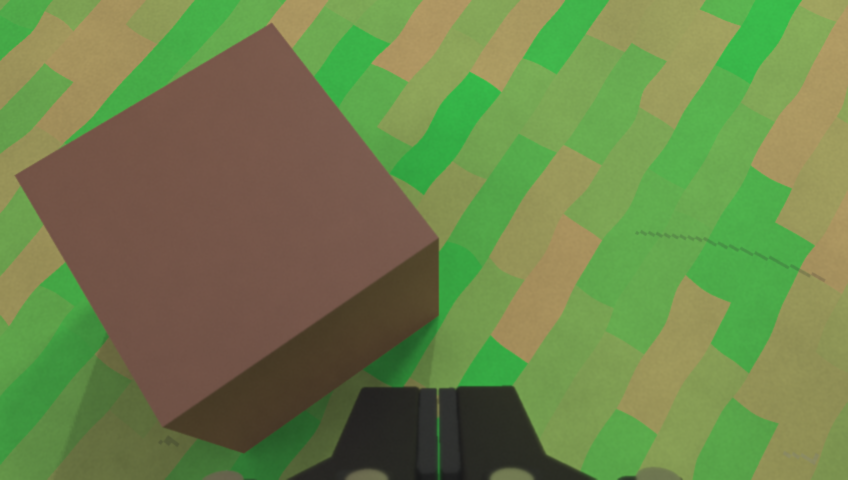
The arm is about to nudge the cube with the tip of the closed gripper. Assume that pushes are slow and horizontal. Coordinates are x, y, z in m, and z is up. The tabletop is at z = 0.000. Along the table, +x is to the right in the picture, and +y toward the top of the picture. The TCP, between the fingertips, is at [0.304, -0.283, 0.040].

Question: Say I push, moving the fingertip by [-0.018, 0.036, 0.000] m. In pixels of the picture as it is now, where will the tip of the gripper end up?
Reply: [321, 208]

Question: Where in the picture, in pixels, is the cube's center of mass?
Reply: [256, 255]

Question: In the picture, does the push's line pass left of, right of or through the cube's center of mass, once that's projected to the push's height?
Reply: Right of it

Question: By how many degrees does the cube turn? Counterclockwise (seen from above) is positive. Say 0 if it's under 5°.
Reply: 24
